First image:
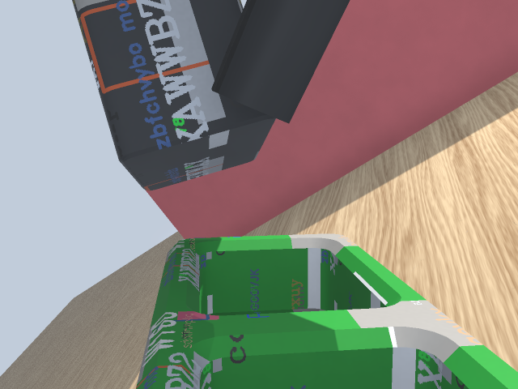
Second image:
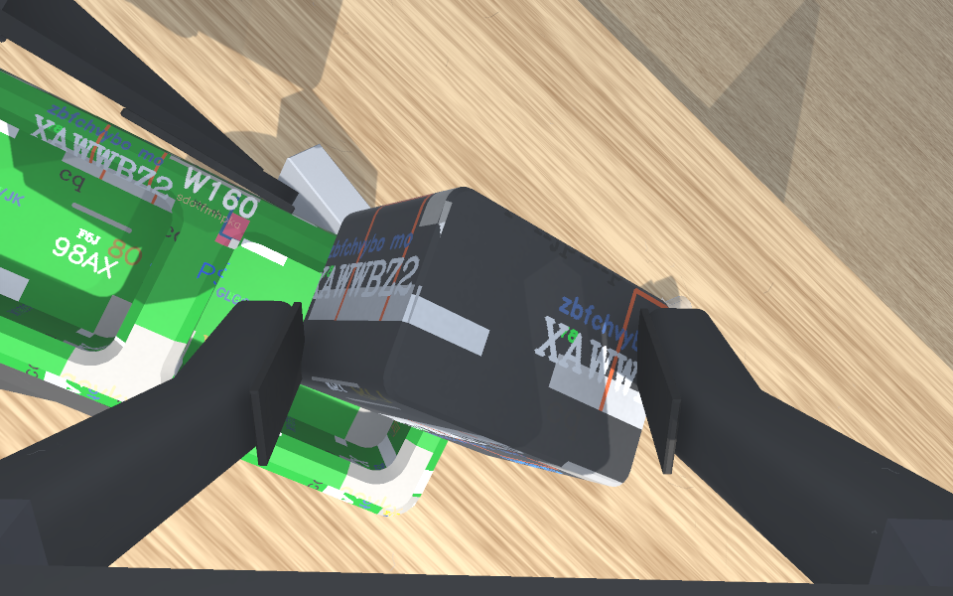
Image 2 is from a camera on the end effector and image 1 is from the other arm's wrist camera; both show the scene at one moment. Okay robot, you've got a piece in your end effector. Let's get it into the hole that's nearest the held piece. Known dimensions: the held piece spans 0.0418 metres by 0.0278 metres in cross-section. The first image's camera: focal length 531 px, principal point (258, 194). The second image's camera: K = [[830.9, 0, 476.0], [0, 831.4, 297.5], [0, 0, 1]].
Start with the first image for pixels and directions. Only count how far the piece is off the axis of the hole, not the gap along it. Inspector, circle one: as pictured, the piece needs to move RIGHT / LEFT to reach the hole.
Right
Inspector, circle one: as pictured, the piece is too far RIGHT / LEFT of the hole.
Left
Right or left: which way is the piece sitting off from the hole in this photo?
left
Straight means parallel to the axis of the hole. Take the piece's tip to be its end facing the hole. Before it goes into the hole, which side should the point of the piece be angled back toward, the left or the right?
It should be angled back toward the left.
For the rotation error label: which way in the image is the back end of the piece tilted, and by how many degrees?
Left, 16°
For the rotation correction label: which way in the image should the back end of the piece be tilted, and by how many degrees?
Right, 16°
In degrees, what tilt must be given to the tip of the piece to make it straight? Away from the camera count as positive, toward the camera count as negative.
+14°
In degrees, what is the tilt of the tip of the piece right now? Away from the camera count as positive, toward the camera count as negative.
-14°
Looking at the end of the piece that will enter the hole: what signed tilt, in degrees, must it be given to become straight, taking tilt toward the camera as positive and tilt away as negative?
-14°
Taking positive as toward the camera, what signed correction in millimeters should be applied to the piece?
+10.7 mm
